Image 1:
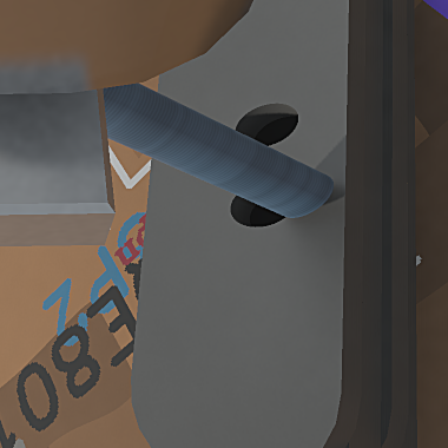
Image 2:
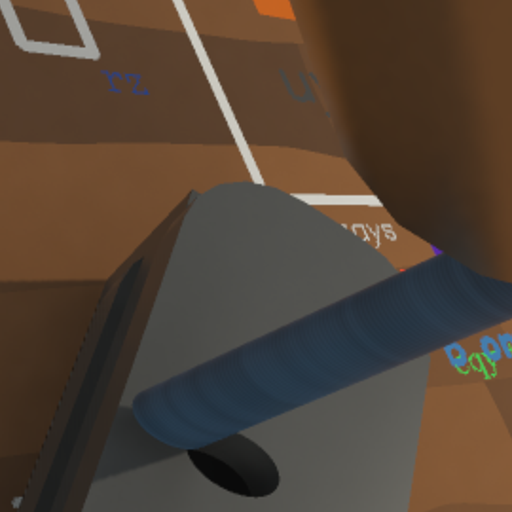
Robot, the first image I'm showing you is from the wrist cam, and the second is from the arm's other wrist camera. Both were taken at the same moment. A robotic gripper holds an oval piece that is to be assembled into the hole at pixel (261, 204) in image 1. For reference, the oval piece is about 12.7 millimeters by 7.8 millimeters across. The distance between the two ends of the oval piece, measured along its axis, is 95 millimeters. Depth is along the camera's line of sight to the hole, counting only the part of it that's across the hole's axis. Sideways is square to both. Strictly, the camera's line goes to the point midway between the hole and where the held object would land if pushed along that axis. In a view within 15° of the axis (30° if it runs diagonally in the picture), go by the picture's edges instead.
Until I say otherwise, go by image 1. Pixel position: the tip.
(305, 196)
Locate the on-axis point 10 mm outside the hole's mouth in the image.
(235, 189)
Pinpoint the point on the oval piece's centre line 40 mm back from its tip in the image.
(147, 123)
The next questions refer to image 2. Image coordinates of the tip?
(173, 419)
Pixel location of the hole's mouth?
(234, 461)
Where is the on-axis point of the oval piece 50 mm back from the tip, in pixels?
(461, 293)
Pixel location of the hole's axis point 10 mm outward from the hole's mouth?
(272, 431)
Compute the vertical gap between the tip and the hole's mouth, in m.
0.0025 m
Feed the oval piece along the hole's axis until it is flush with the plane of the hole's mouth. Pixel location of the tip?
(164, 427)
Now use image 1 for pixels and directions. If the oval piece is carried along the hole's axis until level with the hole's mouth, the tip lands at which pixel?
(311, 199)
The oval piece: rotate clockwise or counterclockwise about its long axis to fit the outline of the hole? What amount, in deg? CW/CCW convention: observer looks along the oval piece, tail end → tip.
clockwise, 14°
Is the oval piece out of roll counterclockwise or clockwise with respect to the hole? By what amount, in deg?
counterclockwise, 14°
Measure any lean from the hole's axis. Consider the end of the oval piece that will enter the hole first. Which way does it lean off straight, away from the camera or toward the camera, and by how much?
Toward the camera, 11°
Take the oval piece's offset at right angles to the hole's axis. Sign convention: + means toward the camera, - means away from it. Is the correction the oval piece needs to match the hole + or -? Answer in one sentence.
The correction is -.
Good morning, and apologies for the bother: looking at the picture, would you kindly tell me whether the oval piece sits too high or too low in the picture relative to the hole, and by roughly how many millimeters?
Too high, by 5.6 mm
